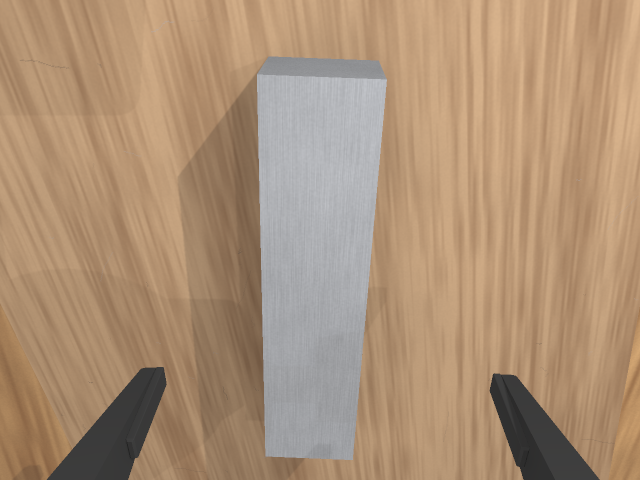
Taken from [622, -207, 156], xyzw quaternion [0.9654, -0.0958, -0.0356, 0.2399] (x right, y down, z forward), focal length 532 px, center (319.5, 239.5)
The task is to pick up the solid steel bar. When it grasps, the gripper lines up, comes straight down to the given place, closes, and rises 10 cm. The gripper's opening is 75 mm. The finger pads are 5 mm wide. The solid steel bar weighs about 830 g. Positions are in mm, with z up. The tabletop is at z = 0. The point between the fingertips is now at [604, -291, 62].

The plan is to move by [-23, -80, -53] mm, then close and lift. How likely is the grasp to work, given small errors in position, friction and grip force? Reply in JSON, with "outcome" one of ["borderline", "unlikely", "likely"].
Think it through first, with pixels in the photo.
Open fingertips: [215, 441] and [406, 446]
Their height above the table: 9 mm
Way in: clear.
Between the pads: nothing. They close 9 mm to the side of it.
Answer: {"outcome": "unlikely"}
